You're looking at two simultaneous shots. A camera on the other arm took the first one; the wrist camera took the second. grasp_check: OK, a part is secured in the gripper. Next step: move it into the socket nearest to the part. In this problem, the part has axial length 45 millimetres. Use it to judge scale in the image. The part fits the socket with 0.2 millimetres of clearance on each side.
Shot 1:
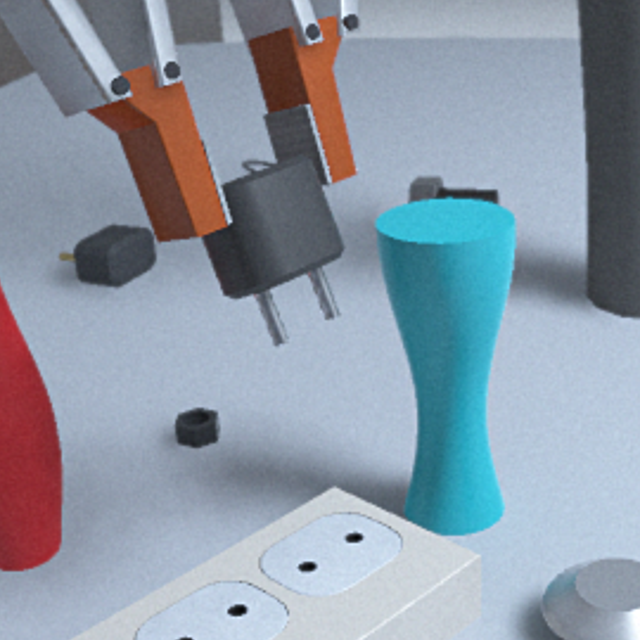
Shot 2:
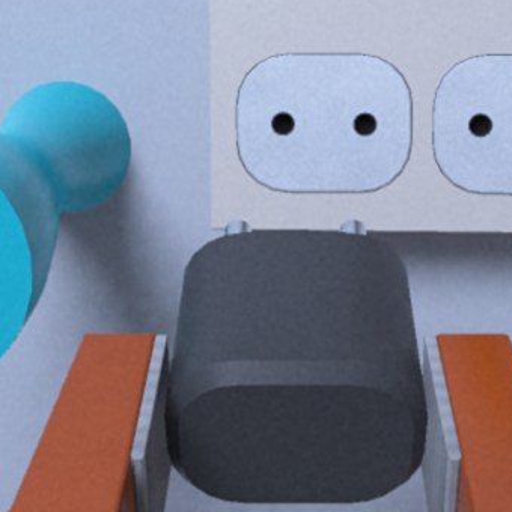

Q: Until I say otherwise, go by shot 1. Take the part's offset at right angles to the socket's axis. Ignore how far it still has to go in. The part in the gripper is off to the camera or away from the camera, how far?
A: Away from the camera, 8.1 mm.
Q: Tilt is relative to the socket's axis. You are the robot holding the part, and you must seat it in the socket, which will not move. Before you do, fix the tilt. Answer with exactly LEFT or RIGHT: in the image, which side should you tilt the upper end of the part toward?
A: RIGHT
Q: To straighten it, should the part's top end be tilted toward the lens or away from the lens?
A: Toward the lens, 17 degrees.
